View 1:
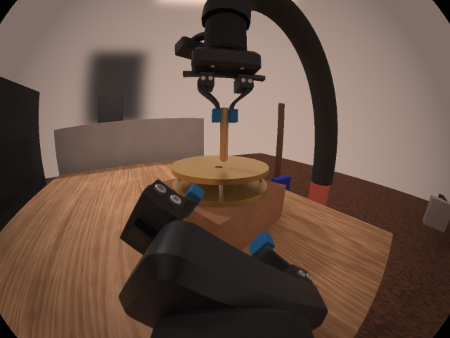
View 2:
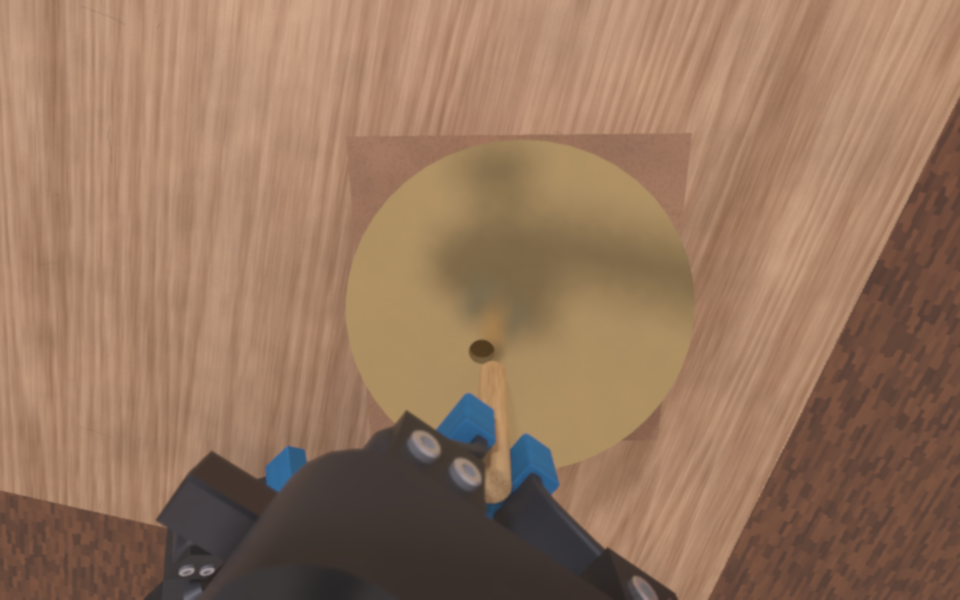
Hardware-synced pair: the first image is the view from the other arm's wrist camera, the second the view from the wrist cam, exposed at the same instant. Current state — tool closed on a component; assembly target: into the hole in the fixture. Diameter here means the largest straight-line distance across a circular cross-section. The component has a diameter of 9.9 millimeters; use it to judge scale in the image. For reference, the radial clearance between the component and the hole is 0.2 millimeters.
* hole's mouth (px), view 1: (218, 167)
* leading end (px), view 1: (223, 161)
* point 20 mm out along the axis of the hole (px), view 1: (218, 151)
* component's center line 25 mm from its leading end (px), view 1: (224, 142)
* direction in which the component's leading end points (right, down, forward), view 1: [-0.02, 0.97, 0.26]
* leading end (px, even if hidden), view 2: (492, 369)
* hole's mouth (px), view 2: (481, 351)
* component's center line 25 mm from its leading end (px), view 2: (492, 400)
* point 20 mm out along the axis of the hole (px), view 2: (480, 373)
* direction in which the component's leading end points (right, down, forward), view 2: [0.03, -0.27, 0.96]
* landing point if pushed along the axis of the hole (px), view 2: (492, 361)
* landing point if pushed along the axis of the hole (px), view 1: (223, 167)
